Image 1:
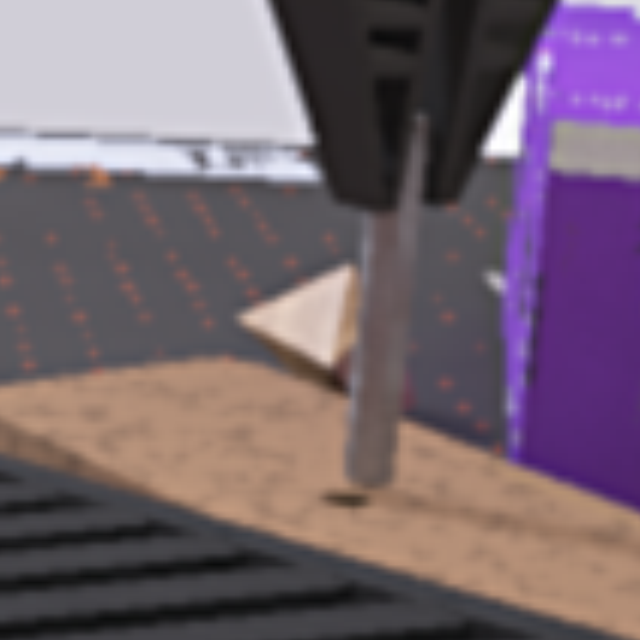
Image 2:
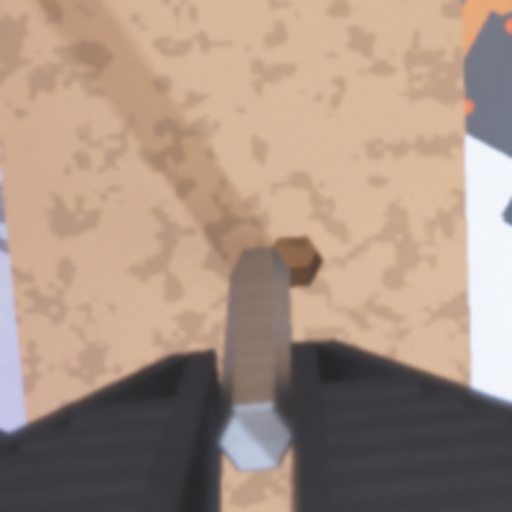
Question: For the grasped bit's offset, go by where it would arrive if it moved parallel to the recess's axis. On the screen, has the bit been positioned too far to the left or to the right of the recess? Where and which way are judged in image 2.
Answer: It has been positioned too far to the left.
